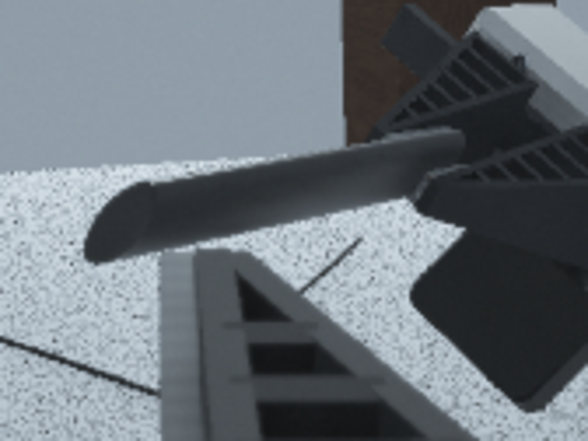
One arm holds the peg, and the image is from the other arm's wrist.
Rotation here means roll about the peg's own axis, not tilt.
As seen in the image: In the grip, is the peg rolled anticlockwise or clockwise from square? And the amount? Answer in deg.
clockwise, 15 deg
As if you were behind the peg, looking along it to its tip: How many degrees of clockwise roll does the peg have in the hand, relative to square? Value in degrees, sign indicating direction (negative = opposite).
-15
